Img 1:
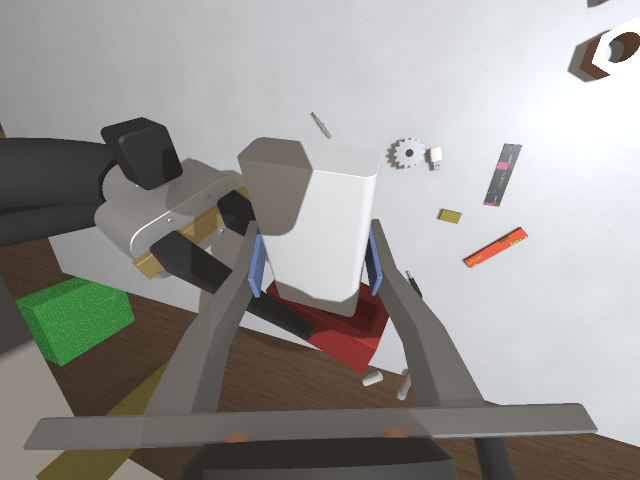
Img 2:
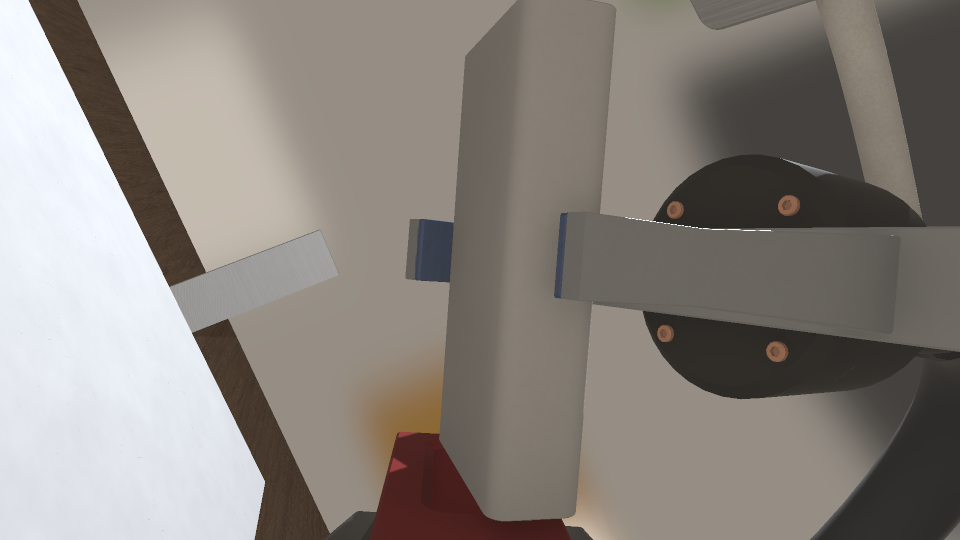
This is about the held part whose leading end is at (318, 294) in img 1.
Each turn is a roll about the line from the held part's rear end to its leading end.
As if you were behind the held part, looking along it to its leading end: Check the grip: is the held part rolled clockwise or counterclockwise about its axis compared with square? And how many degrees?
clockwise, 19°
